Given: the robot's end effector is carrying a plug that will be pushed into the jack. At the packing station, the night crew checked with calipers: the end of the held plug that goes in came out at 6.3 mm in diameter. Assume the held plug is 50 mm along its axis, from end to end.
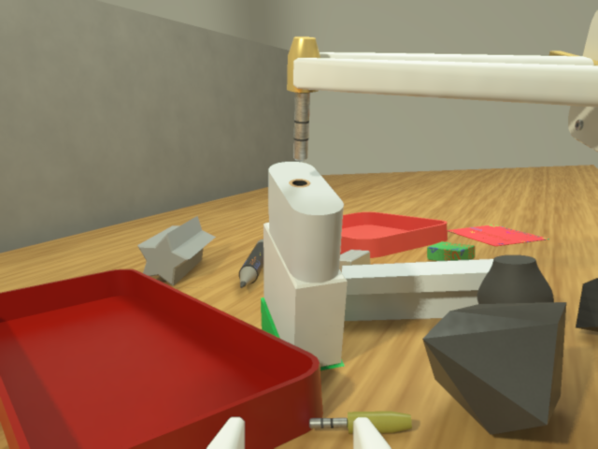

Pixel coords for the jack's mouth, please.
(299, 183)
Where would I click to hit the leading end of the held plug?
(300, 159)
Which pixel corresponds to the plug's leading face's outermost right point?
(305, 159)
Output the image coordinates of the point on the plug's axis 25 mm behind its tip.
(302, 101)
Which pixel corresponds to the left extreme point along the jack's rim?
(291, 182)
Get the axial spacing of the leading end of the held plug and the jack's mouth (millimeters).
9.9
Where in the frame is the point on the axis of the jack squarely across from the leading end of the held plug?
(300, 161)
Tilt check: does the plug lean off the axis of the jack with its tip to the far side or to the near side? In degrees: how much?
4° to the near side
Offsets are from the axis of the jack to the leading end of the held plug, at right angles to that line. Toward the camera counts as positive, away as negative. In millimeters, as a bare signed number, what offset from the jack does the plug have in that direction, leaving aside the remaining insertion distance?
-2.6
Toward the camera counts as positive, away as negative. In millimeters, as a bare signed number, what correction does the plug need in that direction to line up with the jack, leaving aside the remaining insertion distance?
2.6
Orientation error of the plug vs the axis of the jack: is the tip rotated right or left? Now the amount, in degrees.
1° left
